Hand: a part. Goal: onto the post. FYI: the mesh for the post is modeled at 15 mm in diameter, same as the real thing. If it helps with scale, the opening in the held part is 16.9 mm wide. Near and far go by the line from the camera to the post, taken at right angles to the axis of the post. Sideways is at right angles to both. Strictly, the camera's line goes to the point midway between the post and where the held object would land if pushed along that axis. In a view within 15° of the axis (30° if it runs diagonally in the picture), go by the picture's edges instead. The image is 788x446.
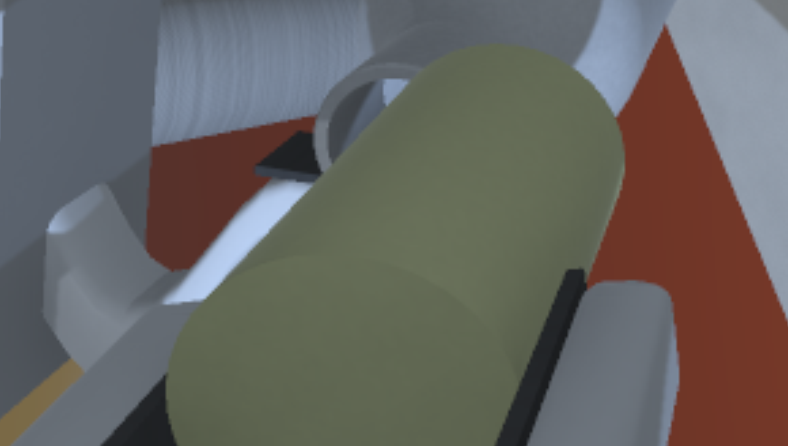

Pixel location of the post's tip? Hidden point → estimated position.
(395, 144)
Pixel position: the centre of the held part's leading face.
(506, 153)
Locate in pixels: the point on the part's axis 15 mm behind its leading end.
(433, 272)
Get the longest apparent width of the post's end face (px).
169 px
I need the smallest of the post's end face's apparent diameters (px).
155 px
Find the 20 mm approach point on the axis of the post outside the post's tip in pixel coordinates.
(257, 287)
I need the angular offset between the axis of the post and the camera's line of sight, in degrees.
35.4°
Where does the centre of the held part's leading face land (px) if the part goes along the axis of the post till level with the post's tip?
(517, 138)
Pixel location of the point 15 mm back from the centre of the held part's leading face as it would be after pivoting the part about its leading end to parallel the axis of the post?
(433, 258)
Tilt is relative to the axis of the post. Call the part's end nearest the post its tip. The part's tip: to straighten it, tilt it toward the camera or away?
Away, by 3.3°.
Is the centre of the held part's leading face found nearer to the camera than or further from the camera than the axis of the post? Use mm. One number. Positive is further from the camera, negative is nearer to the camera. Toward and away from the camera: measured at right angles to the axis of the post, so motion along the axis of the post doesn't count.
-7.5
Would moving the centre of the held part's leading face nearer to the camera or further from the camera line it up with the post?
further
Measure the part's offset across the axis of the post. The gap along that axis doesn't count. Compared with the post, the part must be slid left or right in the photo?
Left
